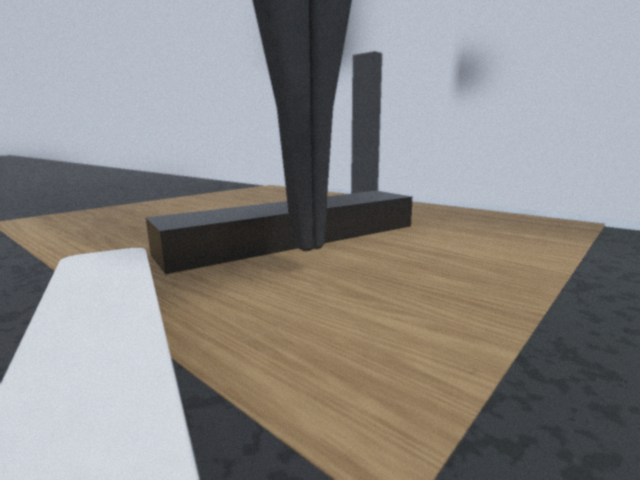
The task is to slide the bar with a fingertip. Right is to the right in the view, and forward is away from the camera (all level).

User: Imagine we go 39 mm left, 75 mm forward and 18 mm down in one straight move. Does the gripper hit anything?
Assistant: Yes.
